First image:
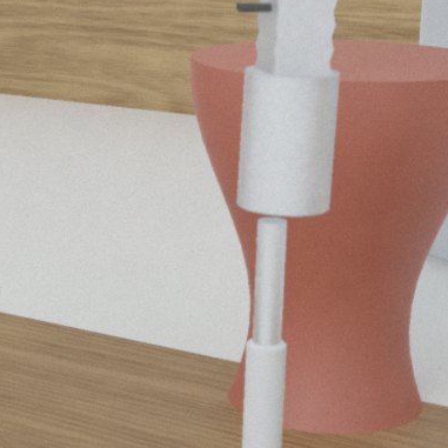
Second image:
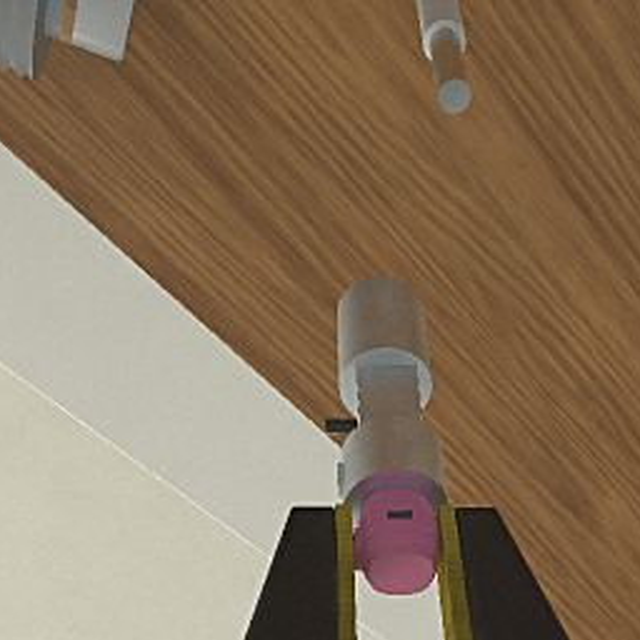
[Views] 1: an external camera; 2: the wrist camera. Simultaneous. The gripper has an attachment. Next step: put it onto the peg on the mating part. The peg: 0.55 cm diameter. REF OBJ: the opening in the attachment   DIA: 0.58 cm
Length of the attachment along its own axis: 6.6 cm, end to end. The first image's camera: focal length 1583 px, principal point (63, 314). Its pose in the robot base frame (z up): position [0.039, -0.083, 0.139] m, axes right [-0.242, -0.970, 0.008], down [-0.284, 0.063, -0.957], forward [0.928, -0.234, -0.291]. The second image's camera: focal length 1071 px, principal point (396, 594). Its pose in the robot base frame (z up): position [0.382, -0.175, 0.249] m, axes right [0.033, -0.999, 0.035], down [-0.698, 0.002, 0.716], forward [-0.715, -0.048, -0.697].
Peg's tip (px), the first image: (272, 220)
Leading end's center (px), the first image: (282, 206)
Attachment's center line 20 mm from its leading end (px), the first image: (291, 86)
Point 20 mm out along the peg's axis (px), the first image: (277, 116)
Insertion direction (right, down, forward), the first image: [-0.01, 0.96, 0.29]
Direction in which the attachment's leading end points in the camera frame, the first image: [-0.03, 0.96, 0.29]
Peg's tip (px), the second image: (454, 96)
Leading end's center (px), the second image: (379, 313)
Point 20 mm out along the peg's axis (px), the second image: (464, 148)
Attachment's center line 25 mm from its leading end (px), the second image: (386, 396)
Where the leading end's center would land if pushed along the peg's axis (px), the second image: (378, 282)
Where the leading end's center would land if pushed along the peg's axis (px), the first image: (279, 269)

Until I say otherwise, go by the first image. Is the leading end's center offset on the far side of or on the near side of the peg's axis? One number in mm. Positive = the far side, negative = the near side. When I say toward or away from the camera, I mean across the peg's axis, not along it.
-35.7

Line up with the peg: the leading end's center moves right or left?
Left

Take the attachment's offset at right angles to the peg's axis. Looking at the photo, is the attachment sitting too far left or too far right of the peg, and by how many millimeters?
Too far right, 1.7 mm

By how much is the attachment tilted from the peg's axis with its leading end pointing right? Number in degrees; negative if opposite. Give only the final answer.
-1
